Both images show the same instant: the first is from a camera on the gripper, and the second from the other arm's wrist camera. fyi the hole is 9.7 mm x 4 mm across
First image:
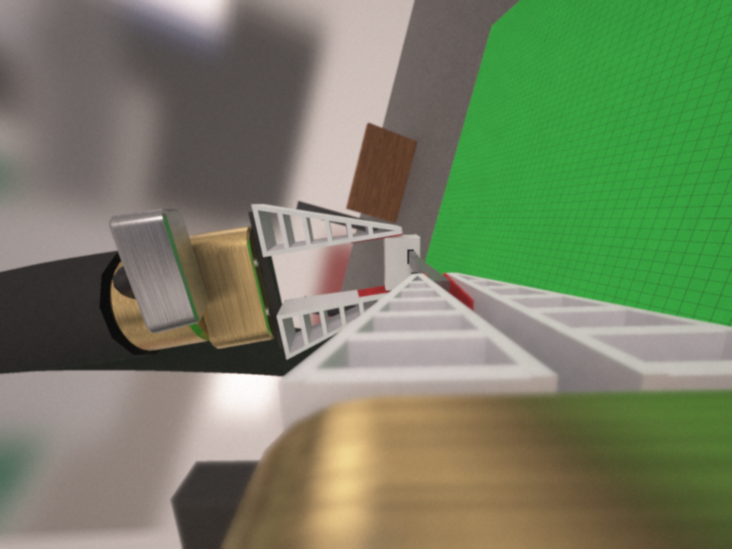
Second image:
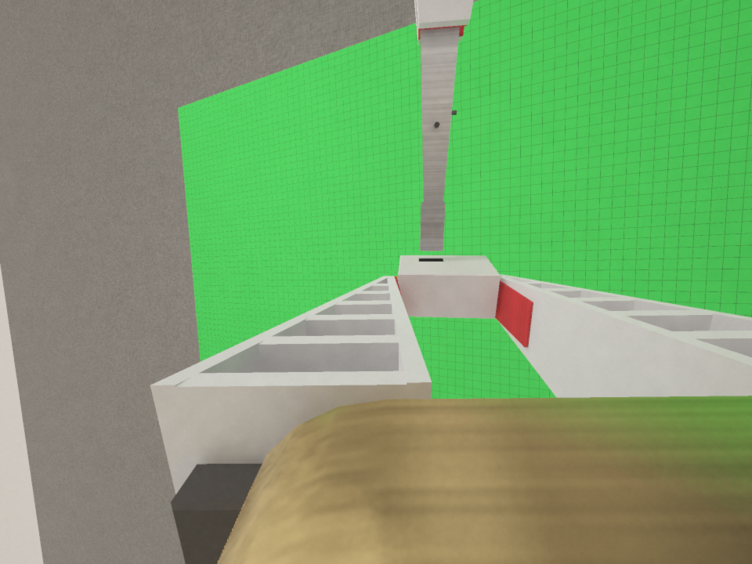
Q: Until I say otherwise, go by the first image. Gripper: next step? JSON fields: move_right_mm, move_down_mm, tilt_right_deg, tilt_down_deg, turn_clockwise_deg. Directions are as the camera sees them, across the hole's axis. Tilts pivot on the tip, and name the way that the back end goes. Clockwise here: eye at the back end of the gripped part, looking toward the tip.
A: {"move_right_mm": 0.0, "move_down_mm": 0.0, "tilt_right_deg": 0, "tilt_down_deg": 0, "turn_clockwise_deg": 0}
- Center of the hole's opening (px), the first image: (410, 256)
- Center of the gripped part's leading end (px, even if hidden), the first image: (411, 257)
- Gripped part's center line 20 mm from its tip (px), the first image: (415, 263)
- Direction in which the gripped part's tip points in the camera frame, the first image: [0.02, -0.24, 0.97]
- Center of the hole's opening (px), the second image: (430, 259)
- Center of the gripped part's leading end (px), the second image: (431, 249)
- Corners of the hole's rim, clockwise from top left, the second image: (419, 258), (442, 258), (443, 261), (419, 261)
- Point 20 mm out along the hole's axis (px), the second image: (432, 211)
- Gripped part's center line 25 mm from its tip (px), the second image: (433, 186)
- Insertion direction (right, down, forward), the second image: [0.03, 0.93, 0.37]
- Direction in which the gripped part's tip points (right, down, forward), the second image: [0.03, 0.93, 0.37]
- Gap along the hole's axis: 4.4 mm
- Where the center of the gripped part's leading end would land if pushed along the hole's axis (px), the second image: (430, 259)
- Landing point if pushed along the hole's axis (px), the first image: (410, 256)
